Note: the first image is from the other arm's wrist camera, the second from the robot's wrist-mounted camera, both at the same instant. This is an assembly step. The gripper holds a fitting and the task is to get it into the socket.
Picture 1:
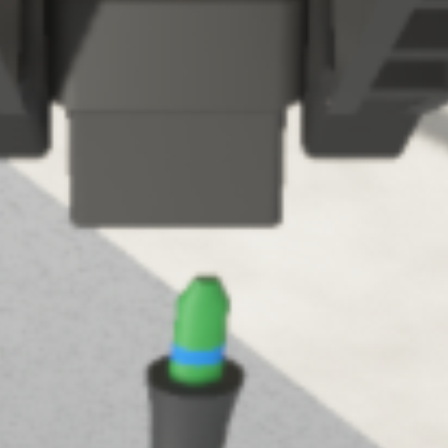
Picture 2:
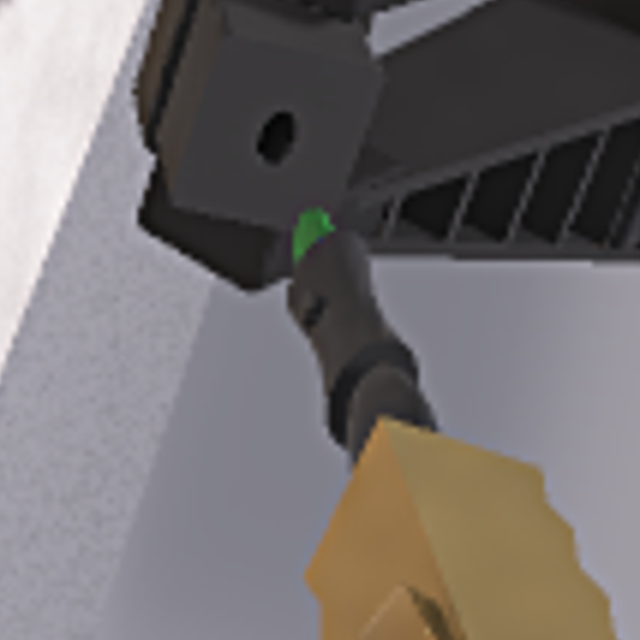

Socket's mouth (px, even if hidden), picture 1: (176, 172)
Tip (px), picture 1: (206, 278)
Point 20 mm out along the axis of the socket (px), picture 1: (176, 343)
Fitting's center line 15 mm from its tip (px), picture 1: (193, 397)
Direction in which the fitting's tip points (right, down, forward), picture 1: [0.08, -0.80, -0.60]
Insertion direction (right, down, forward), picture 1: [0.00, -0.81, -0.58]
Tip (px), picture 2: (305, 222)
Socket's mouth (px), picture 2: (276, 138)
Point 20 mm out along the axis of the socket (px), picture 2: (311, 244)
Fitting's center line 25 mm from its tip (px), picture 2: (356, 354)
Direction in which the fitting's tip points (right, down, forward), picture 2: [-0.07, -0.30, 0.95]
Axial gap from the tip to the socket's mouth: 10.5 mm
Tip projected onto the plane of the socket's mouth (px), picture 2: (287, 168)
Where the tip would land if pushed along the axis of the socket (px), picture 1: (207, 185)
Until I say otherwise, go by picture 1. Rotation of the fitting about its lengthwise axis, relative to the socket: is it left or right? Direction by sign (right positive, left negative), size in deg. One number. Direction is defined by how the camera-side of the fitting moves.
6
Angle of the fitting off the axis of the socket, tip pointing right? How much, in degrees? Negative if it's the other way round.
4
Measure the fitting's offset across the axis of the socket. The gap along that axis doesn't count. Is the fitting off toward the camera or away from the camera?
toward the camera
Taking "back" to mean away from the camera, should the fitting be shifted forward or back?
back
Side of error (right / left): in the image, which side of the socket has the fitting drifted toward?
Right
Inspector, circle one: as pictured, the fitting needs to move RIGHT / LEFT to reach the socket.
Left
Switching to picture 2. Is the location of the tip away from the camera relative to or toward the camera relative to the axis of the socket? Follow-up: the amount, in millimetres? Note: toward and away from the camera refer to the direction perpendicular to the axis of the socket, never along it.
3.4 mm away
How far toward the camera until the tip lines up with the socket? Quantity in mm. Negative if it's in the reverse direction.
3.4
